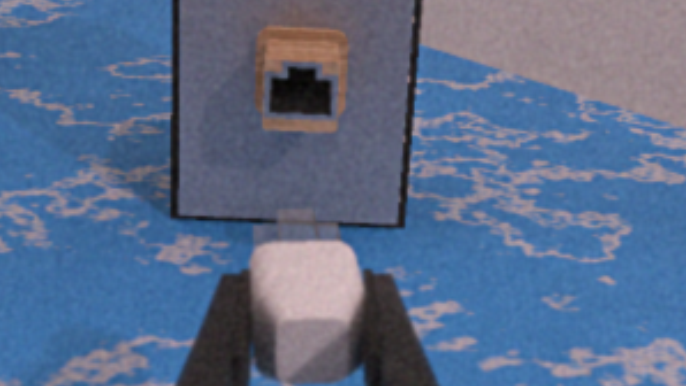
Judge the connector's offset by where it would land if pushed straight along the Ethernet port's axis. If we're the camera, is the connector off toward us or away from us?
toward us

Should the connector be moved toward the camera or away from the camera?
away from the camera

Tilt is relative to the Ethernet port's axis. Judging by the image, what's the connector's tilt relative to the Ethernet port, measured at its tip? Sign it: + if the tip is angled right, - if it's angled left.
-4°

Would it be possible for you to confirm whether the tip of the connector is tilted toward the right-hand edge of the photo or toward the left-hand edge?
It is tilted toward the left-hand edge.

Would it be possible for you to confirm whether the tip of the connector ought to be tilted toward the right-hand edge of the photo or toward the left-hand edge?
It ought to be tilted toward the right-hand edge.
